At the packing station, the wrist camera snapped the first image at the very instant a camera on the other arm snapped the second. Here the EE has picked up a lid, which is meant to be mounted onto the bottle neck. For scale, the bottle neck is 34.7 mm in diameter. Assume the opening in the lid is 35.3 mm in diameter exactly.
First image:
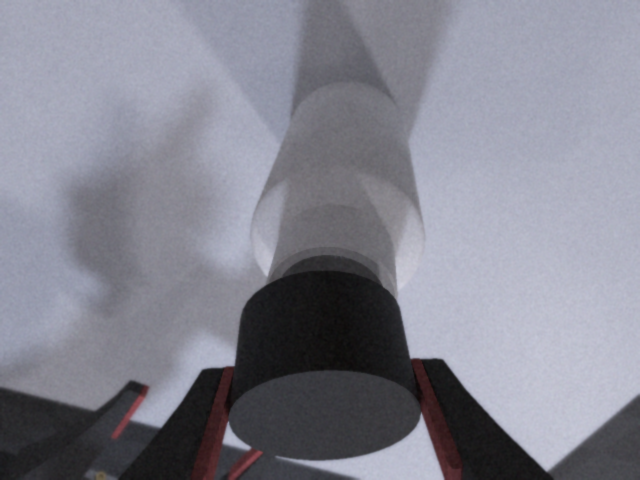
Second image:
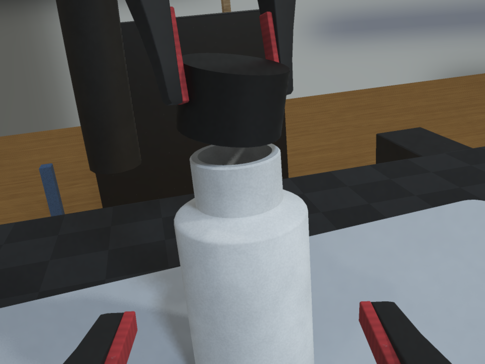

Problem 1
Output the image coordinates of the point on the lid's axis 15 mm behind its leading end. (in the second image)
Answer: (232, 89)

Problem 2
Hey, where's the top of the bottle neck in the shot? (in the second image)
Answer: (234, 152)

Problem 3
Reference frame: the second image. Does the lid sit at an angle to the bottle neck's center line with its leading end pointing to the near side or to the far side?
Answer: far side

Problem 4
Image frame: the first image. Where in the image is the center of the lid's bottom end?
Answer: (321, 324)

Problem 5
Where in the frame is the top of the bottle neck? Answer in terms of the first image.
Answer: (330, 299)

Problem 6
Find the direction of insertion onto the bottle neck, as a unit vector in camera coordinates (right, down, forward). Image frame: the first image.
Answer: [0.09, -0.56, 0.82]

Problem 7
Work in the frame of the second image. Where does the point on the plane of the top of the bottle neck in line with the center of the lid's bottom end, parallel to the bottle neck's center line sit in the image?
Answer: (231, 153)

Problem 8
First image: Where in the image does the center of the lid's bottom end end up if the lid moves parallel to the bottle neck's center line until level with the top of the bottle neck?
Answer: (324, 298)

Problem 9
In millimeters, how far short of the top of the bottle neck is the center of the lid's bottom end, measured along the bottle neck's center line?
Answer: 9.4 mm

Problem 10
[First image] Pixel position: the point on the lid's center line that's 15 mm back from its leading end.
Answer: (323, 380)

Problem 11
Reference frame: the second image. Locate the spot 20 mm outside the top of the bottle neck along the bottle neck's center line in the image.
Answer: (229, 100)

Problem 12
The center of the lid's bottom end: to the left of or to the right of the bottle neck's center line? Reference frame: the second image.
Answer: left

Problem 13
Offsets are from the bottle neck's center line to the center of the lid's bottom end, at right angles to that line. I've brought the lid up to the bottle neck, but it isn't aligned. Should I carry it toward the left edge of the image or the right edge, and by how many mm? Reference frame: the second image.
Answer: The right edge, 1.4 mm

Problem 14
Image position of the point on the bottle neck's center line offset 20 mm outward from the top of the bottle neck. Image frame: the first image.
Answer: (324, 359)

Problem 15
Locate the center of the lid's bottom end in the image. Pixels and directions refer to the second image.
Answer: (228, 129)

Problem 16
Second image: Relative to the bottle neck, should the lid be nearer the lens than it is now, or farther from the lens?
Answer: Farther

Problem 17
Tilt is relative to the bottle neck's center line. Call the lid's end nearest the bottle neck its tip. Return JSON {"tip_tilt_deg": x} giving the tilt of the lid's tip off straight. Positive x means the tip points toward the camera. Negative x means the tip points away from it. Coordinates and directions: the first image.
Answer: {"tip_tilt_deg": 8}

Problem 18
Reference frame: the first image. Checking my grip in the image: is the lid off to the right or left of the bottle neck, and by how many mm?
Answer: Left, 1.6 mm

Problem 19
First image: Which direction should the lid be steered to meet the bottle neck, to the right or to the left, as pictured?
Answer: It should be steered to the right.
